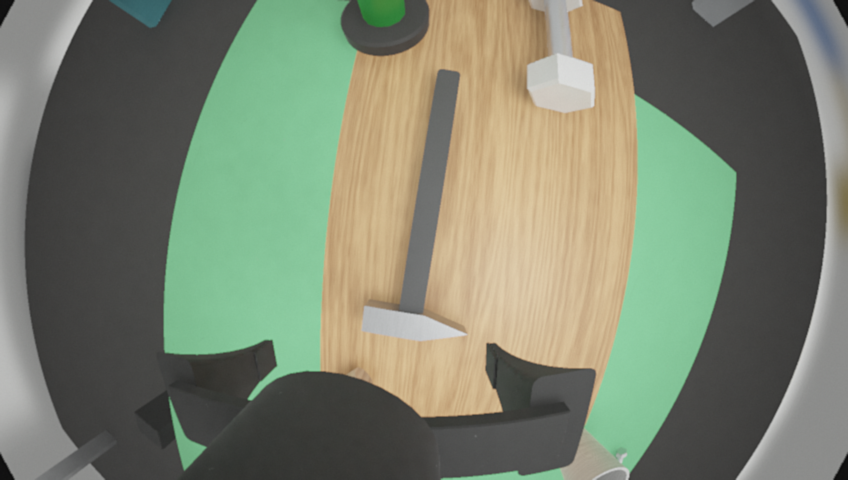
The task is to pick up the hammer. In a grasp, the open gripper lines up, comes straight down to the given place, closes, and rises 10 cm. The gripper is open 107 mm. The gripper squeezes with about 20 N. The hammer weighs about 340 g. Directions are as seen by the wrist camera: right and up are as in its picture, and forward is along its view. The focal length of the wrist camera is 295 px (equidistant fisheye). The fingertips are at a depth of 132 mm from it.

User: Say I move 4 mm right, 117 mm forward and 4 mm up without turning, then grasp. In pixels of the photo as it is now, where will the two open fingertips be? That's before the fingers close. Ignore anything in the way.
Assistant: [340, 301] and [462, 300]

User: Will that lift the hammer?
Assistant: Yes.

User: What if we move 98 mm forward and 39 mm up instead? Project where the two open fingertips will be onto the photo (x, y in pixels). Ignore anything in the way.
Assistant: [328, 264] and [461, 262]

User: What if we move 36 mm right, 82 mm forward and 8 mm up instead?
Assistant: [368, 307] and [509, 303]
